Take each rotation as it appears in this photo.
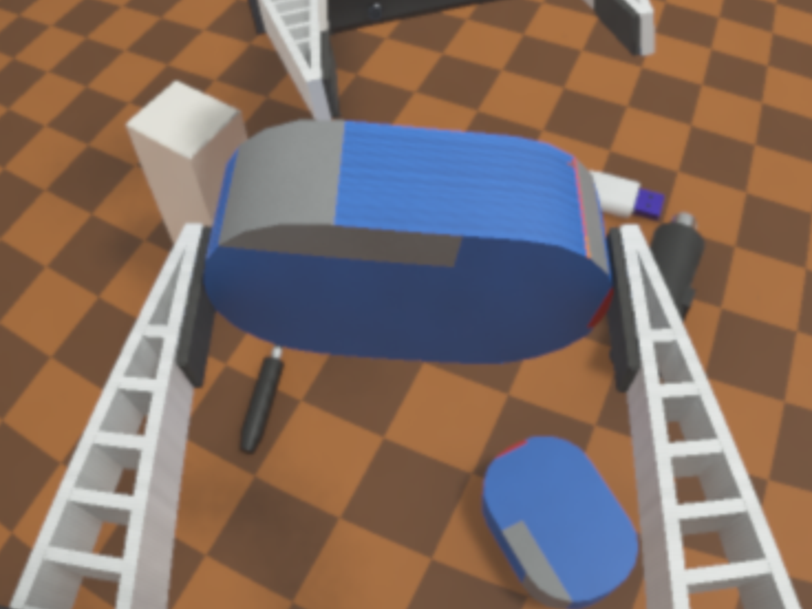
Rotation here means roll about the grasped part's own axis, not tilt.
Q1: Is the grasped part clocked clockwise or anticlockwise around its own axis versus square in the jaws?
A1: clockwise
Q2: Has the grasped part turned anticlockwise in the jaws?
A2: no
